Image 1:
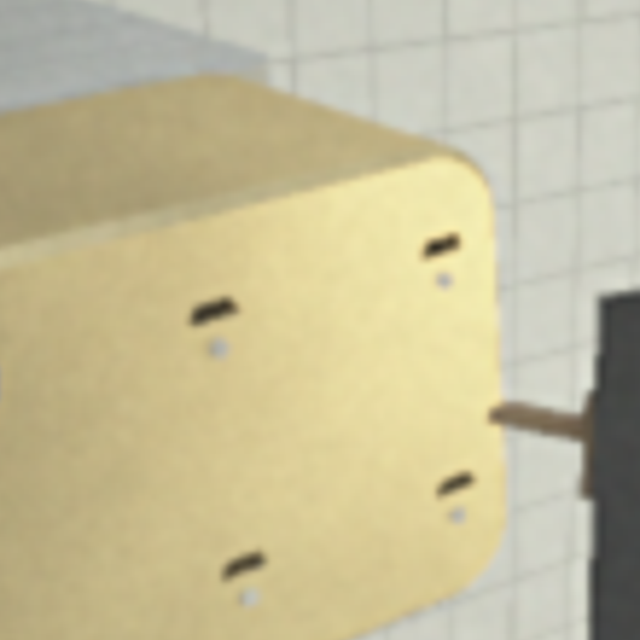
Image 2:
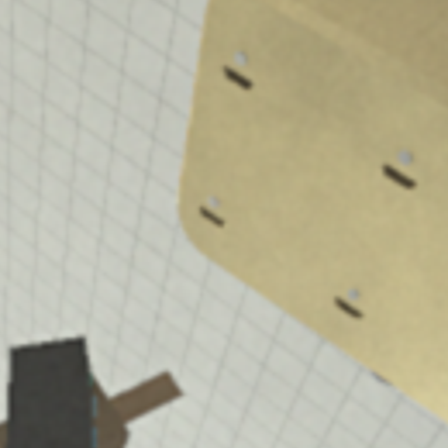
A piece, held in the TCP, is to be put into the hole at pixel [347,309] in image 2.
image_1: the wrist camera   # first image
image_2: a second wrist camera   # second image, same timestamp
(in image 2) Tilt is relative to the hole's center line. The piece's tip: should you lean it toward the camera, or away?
away
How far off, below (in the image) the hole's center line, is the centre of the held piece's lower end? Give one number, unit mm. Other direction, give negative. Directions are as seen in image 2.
-10.3
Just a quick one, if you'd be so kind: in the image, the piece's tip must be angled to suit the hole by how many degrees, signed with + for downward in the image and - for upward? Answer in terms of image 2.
-16°
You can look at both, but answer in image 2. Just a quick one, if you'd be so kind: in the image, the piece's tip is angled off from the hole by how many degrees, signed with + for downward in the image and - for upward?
+16°
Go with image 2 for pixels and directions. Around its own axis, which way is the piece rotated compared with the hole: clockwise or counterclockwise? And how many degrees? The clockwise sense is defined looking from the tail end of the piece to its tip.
Unclear from this view: probably between 14° clockwise and 14° counterclockwise. A closer look or another angle would help.
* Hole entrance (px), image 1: [214, 311]
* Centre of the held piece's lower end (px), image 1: [500, 410]
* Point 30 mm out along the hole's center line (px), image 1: [395, 397]
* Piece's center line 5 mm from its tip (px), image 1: [545, 420]
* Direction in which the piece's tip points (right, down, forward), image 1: [-0.88, -0.22, 0.43]
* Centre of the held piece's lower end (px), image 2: [175, 383]
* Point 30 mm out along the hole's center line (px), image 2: [232, 421]
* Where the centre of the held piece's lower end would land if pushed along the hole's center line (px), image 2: [304, 264]
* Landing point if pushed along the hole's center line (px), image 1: [298, 318]
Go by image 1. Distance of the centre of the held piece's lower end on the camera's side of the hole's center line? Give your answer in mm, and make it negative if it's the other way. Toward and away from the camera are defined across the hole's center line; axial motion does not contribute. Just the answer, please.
-9.8
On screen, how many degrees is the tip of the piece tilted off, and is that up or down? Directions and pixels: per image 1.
11°, down
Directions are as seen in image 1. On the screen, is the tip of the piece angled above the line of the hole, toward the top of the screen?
No
